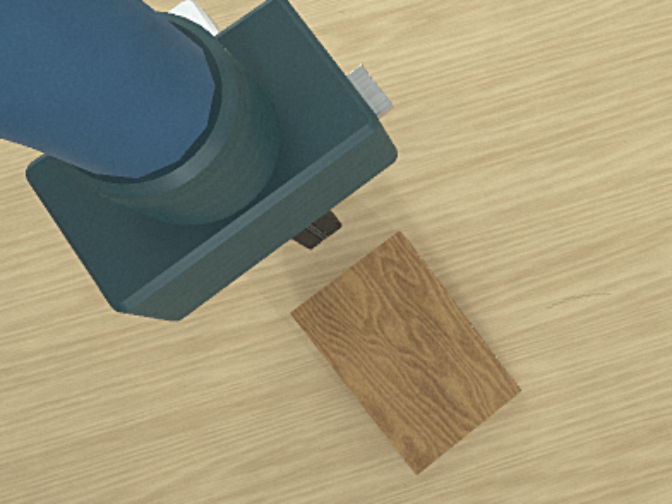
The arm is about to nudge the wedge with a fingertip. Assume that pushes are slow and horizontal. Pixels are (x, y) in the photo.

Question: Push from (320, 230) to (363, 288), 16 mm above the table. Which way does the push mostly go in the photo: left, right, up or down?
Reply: down

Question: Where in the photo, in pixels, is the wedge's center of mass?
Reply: (394, 332)

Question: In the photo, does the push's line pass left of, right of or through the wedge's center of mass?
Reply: Through it

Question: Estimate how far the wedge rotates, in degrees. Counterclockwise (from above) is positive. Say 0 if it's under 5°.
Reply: 0
